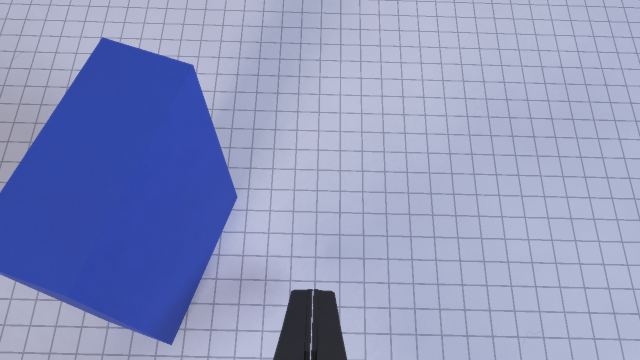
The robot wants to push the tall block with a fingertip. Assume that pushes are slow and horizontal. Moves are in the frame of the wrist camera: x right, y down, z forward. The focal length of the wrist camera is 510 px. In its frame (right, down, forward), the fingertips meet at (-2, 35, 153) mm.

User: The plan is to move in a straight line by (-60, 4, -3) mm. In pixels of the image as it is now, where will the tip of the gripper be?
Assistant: (109, 311)

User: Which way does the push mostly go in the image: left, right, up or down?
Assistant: left

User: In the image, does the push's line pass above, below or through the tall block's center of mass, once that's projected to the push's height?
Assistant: Below it

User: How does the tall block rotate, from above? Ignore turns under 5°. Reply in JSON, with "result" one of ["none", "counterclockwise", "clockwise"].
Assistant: {"result": "clockwise"}

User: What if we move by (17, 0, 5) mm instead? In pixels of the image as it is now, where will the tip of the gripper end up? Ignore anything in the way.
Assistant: (367, 292)
